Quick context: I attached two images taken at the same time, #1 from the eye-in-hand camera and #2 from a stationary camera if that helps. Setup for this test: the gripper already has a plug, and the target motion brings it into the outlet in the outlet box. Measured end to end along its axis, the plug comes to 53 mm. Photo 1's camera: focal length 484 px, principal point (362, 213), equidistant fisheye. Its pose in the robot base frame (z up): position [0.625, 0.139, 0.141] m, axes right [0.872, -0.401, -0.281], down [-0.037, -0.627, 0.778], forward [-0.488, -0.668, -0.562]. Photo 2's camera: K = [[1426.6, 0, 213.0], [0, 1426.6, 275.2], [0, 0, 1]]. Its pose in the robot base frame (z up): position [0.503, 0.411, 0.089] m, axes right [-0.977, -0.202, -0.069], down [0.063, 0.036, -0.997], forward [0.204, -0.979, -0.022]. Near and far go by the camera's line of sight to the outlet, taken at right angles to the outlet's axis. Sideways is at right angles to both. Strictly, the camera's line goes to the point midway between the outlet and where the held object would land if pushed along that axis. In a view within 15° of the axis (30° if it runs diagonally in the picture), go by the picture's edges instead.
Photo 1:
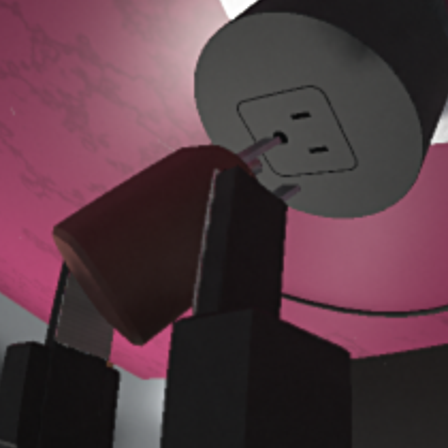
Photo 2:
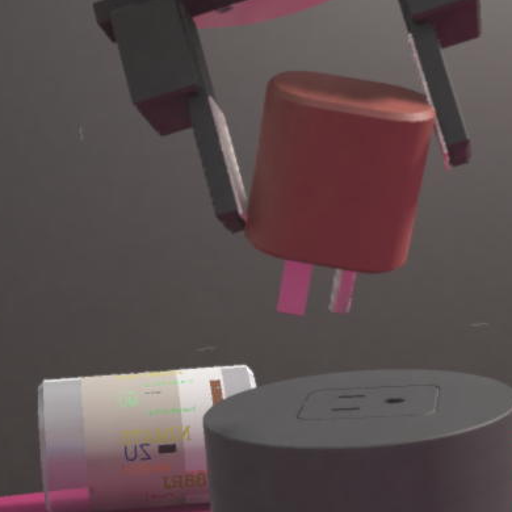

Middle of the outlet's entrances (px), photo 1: (295, 135)
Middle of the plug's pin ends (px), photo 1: (270, 163)
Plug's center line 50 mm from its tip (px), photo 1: (99, 279)
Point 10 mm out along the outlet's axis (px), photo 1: (281, 155)
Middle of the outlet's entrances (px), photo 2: (369, 401)
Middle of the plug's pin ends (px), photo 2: (313, 306)
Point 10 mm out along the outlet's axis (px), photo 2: (366, 361)
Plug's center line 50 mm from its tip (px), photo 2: (350, 103)
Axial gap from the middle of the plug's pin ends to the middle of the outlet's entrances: 25.7 mm
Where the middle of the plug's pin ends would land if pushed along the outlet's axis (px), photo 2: (322, 412)
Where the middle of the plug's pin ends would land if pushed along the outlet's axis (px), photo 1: (312, 106)

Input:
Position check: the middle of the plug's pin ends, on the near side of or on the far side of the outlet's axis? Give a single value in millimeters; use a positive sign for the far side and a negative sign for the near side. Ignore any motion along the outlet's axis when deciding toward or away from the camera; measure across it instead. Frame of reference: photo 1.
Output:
-13.5

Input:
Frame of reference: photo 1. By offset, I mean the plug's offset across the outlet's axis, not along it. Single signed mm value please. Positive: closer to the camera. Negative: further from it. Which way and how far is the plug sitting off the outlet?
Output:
13.5

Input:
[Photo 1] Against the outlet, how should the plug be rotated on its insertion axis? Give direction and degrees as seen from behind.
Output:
Clockwise 4°

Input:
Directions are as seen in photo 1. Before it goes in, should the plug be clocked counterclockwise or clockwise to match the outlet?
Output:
clockwise

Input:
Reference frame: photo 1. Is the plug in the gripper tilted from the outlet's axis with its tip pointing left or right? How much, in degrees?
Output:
Right, 19°

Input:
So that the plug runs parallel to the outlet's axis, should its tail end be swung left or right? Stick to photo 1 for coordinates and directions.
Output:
Right

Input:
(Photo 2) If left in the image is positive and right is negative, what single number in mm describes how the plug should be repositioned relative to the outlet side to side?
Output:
-11.4 mm

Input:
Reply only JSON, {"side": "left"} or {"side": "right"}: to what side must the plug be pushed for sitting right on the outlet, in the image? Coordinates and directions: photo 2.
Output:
{"side": "right"}
